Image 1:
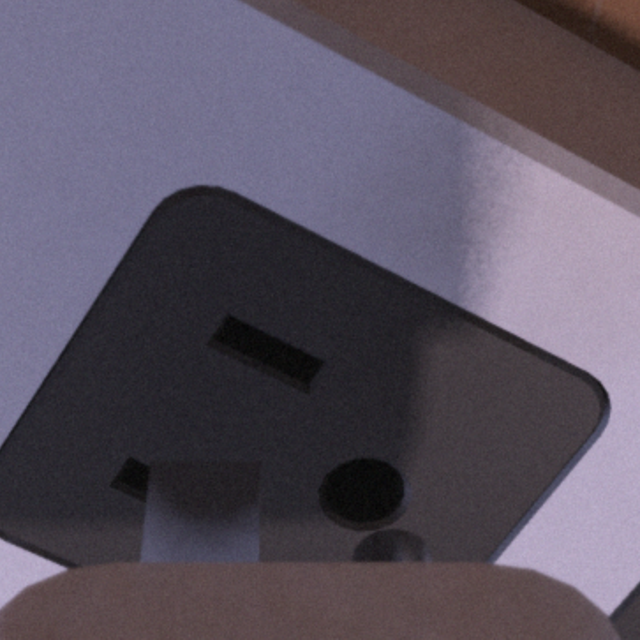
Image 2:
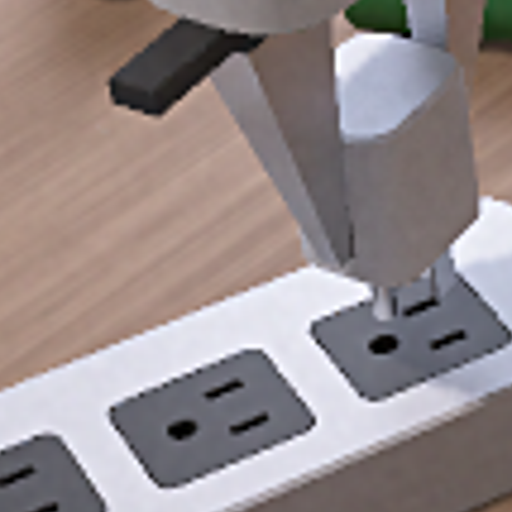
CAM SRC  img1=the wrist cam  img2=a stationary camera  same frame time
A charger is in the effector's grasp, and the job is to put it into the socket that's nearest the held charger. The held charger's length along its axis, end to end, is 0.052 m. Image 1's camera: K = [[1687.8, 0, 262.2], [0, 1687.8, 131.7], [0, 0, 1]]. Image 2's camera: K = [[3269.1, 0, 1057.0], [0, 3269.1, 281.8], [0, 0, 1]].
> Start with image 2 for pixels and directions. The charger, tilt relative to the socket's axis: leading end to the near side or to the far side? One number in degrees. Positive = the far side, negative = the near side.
1
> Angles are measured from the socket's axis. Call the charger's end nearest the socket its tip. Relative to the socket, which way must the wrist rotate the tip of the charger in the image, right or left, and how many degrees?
Right, 2 degrees
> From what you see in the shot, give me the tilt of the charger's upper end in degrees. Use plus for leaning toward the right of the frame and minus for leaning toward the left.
2°
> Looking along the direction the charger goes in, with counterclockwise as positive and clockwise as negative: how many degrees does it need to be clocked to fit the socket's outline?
-31°
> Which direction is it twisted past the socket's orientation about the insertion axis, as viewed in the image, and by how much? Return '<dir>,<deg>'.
counterclockwise,31
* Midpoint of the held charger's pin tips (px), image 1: (292, 555)
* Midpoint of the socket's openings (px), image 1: (288, 458)
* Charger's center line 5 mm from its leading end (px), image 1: (294, 612)
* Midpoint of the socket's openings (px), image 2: (410, 333)
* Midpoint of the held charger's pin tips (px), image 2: (403, 297)
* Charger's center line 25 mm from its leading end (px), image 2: (387, 196)
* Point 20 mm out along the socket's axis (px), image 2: (394, 254)
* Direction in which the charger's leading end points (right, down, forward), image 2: [-0.01, 0.77, 0.63]
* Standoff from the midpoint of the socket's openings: 9.3 mm
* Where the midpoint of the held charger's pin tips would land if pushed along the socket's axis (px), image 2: (410, 333)
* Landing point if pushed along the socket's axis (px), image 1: (288, 458)
